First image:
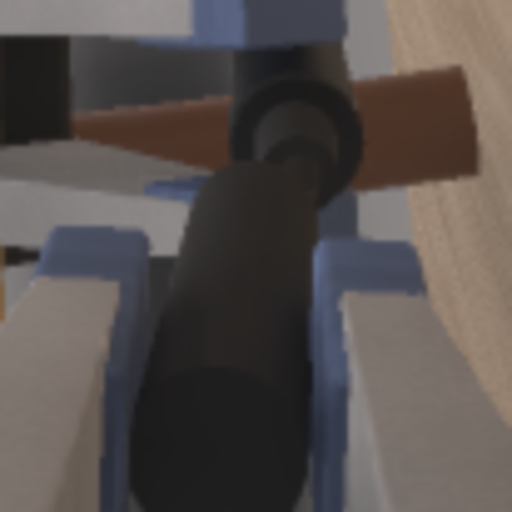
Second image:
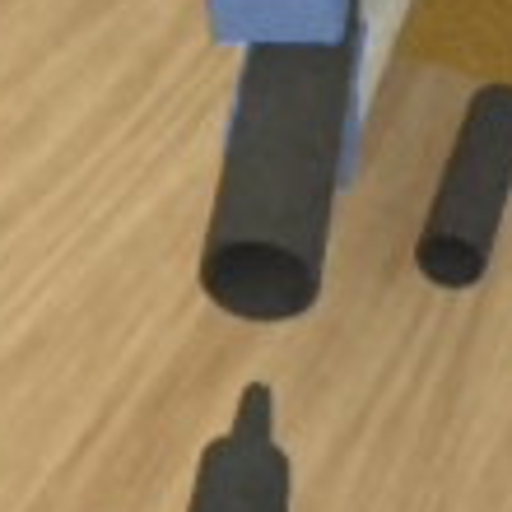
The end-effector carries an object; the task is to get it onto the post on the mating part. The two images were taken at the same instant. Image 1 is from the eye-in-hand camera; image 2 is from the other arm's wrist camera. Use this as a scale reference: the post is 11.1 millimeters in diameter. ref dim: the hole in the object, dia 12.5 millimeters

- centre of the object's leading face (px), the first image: x=253, y=224
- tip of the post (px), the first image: x=301, y=201
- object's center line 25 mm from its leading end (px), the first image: x=240, y=308
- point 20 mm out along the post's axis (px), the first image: x=306, y=257
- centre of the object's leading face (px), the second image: x=258, y=280
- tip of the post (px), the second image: x=257, y=392
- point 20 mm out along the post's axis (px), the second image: x=276, y=272
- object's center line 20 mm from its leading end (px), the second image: x=279, y=168
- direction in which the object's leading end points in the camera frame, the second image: [-0.16, 0.58, -0.80]
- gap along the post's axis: 12.3 mm
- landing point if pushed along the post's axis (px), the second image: x=245, y=355
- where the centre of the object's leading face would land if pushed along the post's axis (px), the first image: x=253, y=191
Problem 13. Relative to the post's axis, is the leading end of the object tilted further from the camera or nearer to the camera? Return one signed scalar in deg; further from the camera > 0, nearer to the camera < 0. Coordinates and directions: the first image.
-0.9
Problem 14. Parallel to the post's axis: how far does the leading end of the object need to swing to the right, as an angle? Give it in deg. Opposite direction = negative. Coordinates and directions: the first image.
-2.9
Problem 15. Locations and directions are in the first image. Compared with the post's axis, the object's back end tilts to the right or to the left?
left
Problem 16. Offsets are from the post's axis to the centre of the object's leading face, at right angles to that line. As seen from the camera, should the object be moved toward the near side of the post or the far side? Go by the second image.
far
